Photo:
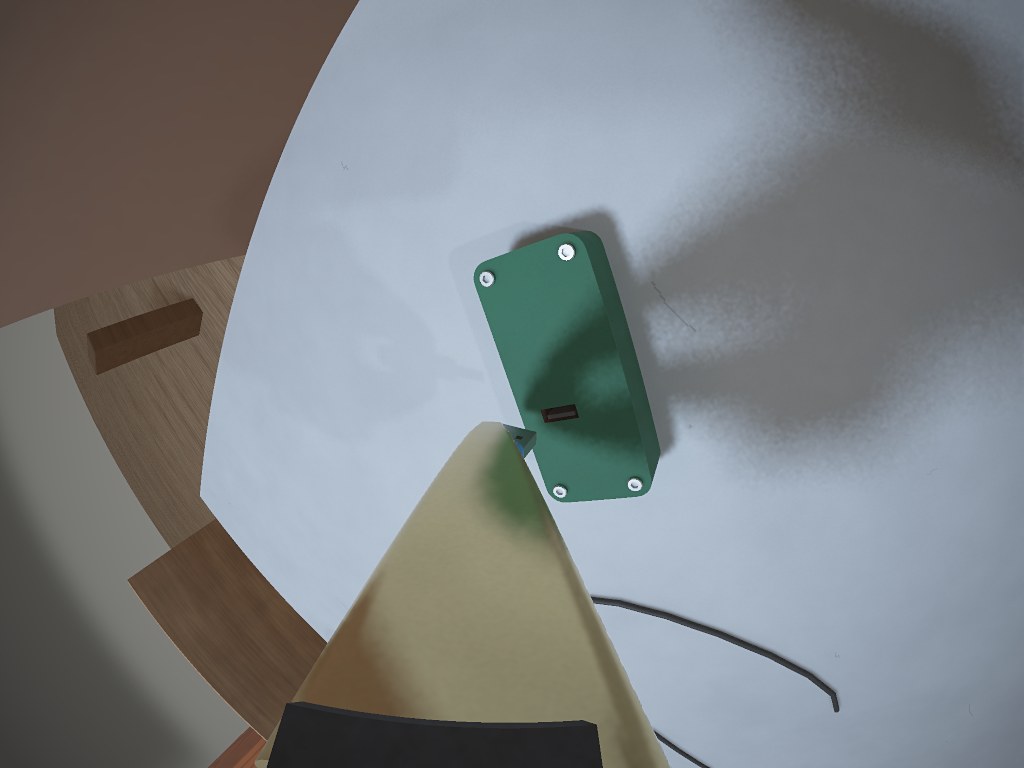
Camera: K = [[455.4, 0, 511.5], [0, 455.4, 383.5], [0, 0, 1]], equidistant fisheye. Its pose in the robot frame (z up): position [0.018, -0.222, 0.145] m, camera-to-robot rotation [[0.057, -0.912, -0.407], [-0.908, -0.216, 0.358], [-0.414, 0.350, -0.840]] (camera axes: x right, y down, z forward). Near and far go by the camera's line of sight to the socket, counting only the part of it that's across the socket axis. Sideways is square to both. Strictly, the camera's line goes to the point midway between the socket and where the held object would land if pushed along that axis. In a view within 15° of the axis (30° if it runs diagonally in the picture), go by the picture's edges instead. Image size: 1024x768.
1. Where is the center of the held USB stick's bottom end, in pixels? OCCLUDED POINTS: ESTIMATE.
(518, 433)

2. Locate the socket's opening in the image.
(559, 413)

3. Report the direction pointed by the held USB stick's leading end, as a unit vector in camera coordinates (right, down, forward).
[0.42, -0.36, 0.83]

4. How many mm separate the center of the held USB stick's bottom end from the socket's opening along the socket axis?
12.0 mm

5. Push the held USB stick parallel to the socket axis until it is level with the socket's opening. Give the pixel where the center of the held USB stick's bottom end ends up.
(533, 417)

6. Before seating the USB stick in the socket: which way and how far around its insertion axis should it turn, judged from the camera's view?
counterclockwise 23°

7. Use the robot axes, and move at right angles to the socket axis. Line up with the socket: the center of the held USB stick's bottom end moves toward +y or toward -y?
-y

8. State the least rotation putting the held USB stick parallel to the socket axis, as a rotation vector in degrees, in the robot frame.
[0, 1, 0]

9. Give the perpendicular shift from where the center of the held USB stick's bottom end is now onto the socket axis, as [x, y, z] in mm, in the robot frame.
[3.7, -8.8, 0.0]

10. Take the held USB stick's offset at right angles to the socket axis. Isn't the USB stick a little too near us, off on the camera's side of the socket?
No

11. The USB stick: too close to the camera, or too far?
Too far

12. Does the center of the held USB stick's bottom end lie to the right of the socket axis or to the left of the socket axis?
Left

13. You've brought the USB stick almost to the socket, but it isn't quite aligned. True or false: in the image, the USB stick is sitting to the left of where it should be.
True
